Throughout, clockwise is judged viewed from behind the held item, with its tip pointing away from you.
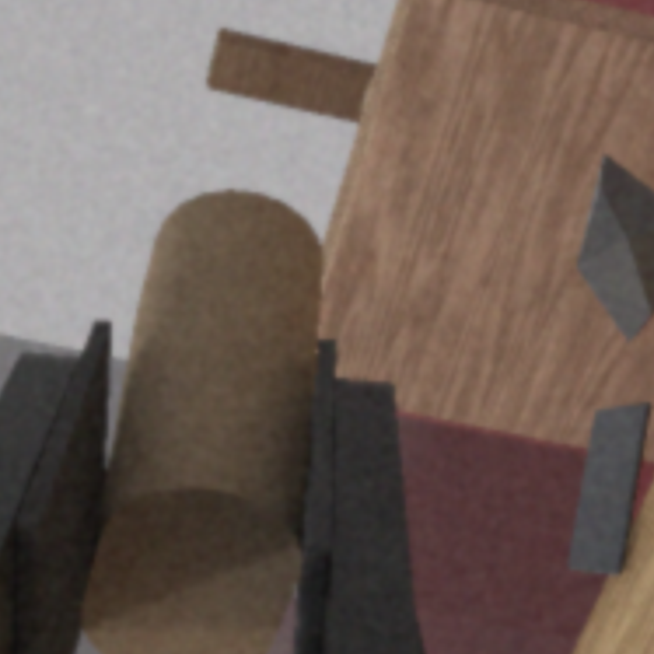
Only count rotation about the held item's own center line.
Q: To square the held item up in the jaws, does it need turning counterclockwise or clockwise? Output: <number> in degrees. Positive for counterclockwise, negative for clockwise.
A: 11

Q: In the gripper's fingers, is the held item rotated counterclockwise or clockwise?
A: clockwise
